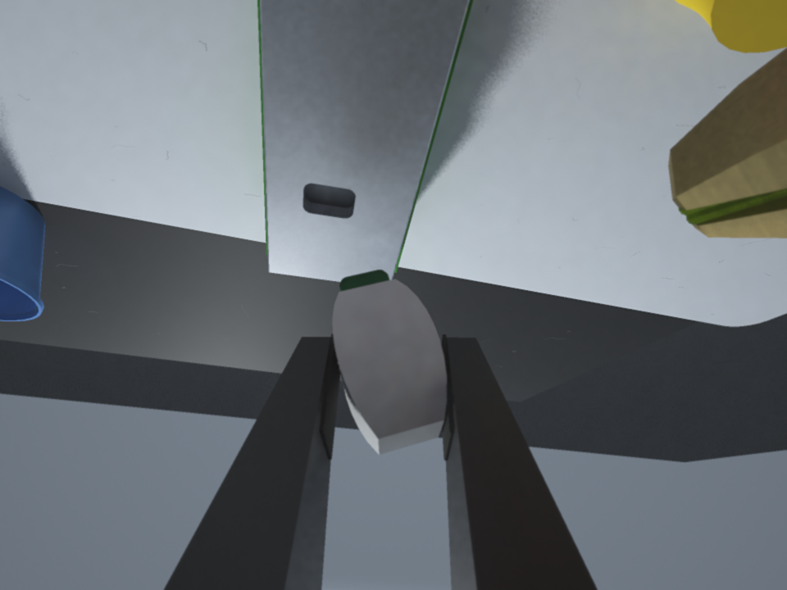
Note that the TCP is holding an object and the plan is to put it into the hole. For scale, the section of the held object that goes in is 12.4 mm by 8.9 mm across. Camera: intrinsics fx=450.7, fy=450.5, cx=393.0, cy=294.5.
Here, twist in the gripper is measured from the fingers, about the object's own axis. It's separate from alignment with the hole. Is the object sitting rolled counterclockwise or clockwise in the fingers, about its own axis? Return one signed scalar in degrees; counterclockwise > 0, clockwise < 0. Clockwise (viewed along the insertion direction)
-1

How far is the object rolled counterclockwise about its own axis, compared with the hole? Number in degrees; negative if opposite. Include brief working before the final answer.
Across its tip, its midline runs from (341, 287) to (384, 277)
Matched to the hole, that would run from (341, 284) to (383, 279)
So it's rolled about 11° counterclockwise
So: 11

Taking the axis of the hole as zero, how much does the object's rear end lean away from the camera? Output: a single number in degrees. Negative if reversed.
6

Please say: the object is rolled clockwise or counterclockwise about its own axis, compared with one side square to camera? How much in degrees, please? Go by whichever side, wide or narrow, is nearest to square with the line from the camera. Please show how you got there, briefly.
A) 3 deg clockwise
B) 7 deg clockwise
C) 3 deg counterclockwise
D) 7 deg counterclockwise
Across its tip, its midline runs from (341, 287) to (384, 277)
Square to the camera, that would run from (341, 288) to (384, 275)
So it's rolled about 7° clockwise
So: B

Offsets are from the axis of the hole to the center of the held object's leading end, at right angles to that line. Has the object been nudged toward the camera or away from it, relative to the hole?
Away from it

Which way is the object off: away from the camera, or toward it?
away

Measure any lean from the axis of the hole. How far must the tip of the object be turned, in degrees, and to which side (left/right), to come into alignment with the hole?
18 degrees, right

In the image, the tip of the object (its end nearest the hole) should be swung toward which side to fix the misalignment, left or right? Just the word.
right

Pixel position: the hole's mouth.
(329, 201)

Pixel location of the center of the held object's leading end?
(363, 282)

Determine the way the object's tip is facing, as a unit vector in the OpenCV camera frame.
[-0.28, -0.81, 0.51]

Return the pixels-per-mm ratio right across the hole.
3.9

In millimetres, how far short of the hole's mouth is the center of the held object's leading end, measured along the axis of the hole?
17.7 mm

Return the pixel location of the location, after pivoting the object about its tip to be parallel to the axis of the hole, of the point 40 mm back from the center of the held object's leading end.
(351, 433)

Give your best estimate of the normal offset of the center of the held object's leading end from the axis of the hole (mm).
14.8 mm
